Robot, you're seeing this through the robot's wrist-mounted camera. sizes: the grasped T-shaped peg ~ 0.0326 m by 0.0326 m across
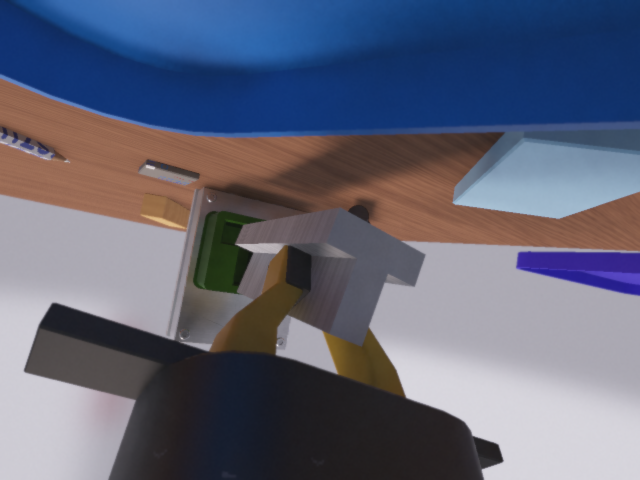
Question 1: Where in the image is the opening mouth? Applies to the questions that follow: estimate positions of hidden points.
(250, 256)

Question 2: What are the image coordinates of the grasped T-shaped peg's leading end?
(259, 266)

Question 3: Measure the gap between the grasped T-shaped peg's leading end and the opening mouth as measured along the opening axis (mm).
22 mm

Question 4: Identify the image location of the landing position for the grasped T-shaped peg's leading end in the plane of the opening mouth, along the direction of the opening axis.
(248, 264)

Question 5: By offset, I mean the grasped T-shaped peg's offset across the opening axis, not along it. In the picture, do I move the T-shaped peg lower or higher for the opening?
Move it higher in the picture.

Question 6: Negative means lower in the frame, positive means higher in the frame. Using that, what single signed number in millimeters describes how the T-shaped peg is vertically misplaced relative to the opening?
-5 mm

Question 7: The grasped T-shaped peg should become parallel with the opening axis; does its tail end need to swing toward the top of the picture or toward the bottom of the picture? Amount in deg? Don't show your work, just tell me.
0.0°

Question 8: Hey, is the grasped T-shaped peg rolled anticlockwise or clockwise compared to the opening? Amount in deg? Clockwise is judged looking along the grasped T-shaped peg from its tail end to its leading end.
Clockwise, 13.3°

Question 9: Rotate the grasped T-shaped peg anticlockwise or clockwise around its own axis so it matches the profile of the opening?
Anticlockwise

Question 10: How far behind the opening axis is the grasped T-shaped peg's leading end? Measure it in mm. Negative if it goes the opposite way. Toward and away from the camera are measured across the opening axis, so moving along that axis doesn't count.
0

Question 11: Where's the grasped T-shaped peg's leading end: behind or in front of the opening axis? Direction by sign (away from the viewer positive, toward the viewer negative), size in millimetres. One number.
0
